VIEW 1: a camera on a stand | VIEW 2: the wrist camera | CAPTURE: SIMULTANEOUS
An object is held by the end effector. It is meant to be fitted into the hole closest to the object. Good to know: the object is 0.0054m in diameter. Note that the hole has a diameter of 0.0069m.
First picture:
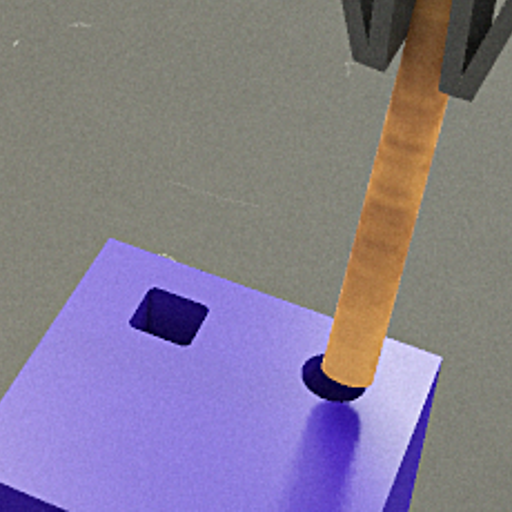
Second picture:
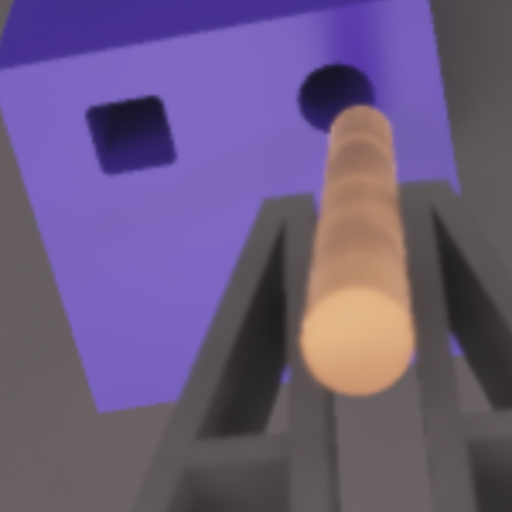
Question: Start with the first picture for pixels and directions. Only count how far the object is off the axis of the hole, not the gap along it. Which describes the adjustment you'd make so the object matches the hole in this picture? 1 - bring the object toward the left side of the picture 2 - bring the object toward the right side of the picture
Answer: 1
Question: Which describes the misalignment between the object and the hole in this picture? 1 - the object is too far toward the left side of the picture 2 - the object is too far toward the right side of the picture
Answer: 2
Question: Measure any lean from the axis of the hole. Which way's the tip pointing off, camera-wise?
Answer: Toward the camera.
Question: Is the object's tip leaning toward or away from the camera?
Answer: It's leaning toward the camera.
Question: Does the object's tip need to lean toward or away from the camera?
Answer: It needs to lean away from the camera.
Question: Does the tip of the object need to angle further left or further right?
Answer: Further right
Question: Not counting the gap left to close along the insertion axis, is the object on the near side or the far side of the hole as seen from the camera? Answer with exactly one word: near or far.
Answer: near
